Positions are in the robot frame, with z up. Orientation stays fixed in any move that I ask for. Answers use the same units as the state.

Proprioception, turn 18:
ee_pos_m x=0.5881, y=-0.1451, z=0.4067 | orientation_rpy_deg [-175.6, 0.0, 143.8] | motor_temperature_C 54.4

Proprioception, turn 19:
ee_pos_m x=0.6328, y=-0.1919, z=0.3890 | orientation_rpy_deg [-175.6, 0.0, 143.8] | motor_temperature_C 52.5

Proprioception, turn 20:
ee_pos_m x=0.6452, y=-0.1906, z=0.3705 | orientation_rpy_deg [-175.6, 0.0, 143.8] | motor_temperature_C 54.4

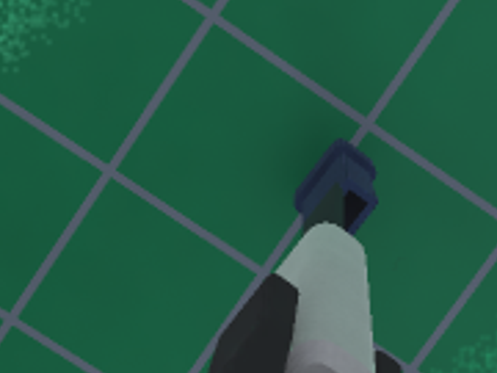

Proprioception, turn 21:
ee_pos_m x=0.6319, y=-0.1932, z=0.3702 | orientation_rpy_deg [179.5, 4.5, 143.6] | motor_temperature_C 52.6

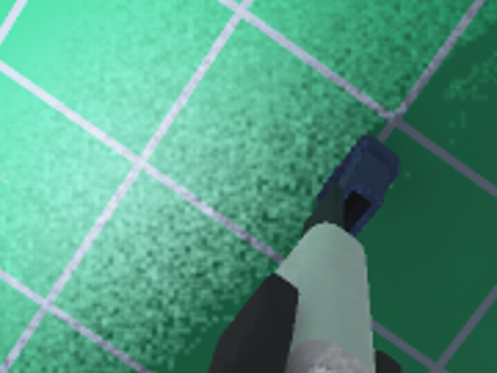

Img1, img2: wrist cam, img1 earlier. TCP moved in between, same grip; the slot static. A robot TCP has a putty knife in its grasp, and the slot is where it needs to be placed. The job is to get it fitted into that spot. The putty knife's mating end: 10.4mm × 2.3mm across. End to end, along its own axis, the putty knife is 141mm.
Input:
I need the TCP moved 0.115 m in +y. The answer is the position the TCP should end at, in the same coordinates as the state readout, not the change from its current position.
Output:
x=0.6319, y=-0.0782, z=0.3702

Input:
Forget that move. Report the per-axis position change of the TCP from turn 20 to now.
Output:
x=-0.0133, y=-0.0026, z=-0.0003
